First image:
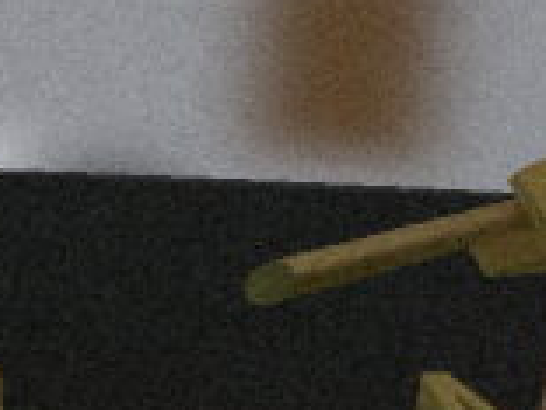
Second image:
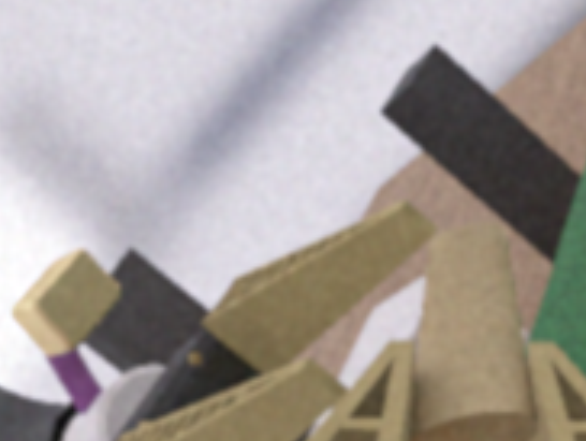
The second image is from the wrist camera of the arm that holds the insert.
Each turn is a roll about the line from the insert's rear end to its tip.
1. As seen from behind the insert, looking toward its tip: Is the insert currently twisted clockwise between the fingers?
no
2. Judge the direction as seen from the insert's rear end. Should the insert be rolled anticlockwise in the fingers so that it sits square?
no
